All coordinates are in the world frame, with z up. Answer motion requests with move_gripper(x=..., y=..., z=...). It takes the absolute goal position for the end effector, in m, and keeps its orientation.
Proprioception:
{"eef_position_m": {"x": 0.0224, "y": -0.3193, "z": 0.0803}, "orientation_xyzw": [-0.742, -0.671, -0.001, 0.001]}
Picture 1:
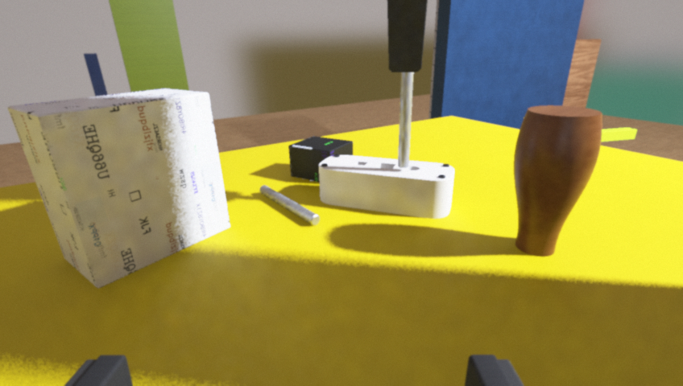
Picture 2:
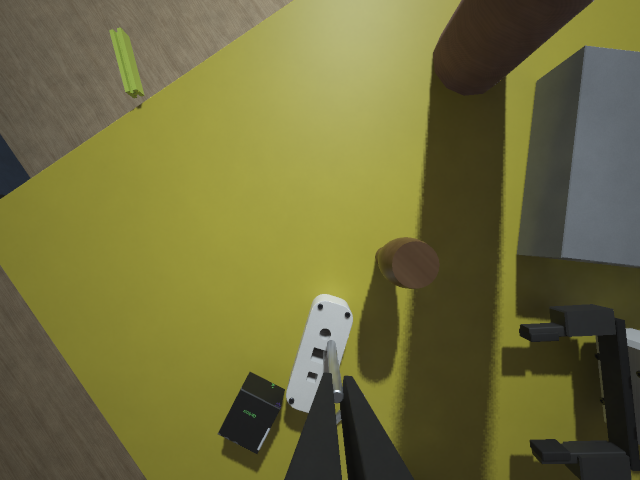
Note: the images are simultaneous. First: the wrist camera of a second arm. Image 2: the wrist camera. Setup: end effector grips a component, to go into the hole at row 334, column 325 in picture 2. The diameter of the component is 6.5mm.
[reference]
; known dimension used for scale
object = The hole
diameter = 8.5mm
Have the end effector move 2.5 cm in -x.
move_gripper(x=-0.0026, y=-0.3193, z=0.0803)
